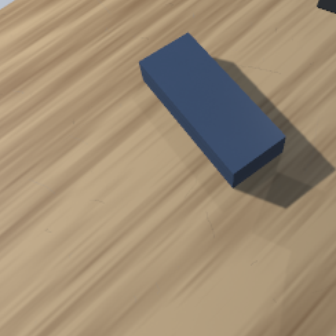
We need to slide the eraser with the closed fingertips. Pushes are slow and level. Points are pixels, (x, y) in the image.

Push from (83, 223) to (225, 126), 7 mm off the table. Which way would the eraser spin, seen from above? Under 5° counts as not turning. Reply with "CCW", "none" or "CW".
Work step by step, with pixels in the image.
In the image, it goes mostly right.
The center of mass is at (209, 106).
The push's line passes below the center of mass.
Pushing right, below the center of mass, turns it counterclockwise.
Answer: CCW
